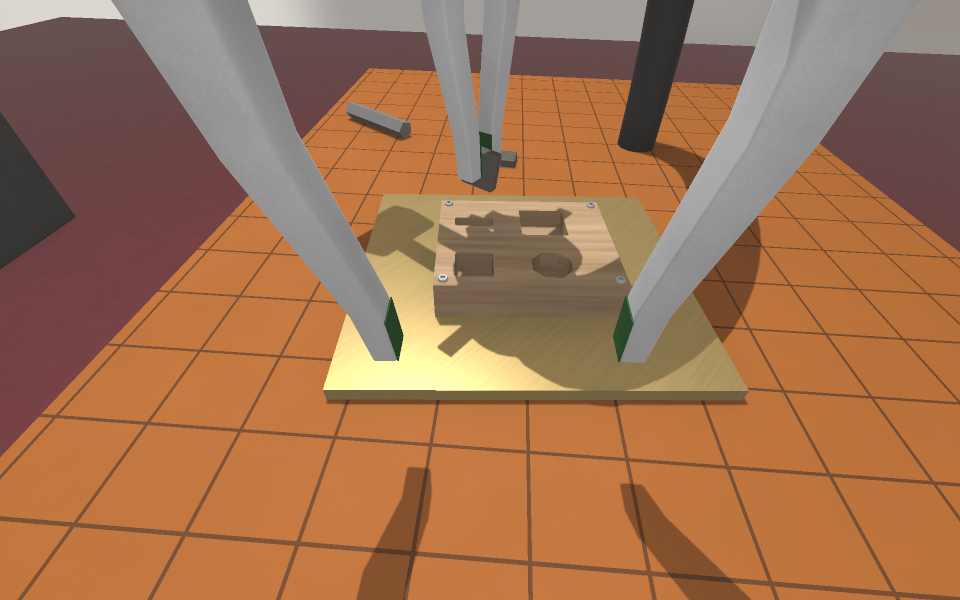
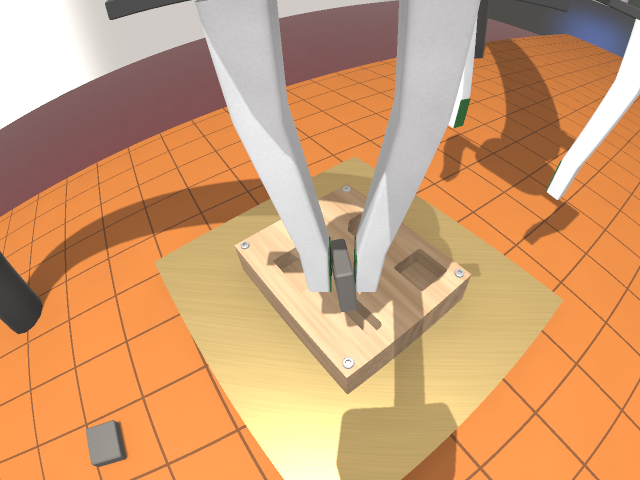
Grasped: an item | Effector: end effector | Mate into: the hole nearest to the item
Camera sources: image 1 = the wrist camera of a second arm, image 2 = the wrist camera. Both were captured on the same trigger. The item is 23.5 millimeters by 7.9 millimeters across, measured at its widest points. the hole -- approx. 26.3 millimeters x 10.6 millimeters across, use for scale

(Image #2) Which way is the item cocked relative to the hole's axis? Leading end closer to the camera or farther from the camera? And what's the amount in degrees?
closer, 6°
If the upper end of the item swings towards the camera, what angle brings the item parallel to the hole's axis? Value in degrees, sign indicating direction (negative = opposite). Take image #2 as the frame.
6
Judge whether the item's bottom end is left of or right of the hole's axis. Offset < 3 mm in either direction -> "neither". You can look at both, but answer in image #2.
left
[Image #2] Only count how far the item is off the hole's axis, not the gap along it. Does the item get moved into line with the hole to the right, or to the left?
right
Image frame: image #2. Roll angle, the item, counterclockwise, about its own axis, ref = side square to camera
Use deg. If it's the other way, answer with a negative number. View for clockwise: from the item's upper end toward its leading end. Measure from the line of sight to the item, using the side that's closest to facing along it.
4
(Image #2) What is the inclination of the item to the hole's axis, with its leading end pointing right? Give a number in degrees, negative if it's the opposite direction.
4
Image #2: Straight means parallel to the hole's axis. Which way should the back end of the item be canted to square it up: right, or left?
It should be canted right.
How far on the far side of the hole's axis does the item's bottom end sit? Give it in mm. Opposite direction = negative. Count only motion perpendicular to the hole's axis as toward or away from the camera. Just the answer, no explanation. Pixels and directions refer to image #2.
-3
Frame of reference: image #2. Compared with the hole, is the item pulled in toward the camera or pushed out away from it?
Pulled in
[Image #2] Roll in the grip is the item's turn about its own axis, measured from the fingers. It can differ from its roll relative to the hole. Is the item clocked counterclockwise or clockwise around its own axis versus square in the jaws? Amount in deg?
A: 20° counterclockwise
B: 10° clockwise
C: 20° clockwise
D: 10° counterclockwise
D
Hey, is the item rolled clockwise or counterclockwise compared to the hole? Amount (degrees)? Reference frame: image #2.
clockwise, 29°
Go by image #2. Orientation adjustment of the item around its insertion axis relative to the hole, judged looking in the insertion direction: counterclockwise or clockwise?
counterclockwise
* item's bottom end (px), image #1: [478, 185]
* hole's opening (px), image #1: [473, 221]
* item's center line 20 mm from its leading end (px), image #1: [482, 156]
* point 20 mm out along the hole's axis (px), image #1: [474, 195]
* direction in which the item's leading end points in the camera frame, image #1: [-0.14, 0.72, 0.68]
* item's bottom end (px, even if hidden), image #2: [345, 293]
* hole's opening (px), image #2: [359, 314]
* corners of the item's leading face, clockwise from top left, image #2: [335, 278], [347, 276], [356, 309], [342, 312]
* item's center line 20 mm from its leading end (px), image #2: [341, 263]
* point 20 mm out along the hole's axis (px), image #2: [360, 293]
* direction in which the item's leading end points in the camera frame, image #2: [0.14, 0.76, 0.64]
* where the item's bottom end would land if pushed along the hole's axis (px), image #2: [346, 319]
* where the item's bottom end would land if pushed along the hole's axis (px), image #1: [477, 216]
